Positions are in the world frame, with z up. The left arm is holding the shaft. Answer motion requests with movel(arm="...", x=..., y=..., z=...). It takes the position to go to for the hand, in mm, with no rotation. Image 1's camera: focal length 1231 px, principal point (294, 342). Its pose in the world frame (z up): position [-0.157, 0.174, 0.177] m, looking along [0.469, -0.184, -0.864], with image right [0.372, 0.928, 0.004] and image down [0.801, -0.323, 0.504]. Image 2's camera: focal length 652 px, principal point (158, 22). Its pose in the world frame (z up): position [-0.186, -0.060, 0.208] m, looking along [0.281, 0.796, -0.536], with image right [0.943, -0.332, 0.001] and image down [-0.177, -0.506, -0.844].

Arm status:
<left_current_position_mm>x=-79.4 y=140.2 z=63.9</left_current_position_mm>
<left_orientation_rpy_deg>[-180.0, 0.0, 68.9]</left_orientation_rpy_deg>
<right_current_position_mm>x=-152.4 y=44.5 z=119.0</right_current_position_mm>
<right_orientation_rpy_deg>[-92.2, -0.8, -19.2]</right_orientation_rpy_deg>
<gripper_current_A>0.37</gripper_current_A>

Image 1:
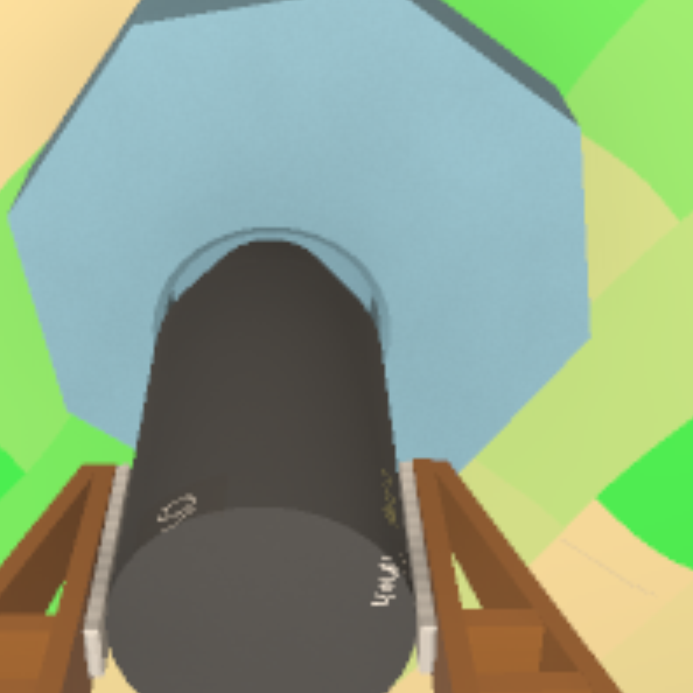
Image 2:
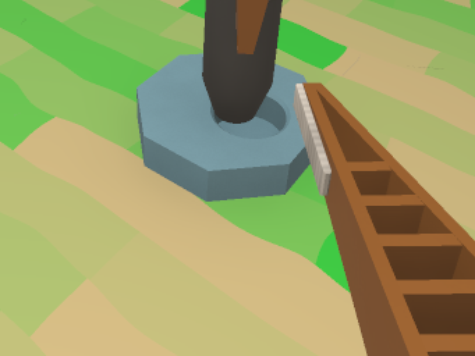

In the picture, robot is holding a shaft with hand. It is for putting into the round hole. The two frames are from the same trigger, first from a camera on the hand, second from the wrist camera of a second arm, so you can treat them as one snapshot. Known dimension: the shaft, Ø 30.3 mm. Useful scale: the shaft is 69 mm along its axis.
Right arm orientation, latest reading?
[-92.2, -0.8, -19.2]
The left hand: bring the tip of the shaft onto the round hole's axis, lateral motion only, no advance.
movel(arm="left", x=-72.9, y=137.8, z=63.9)
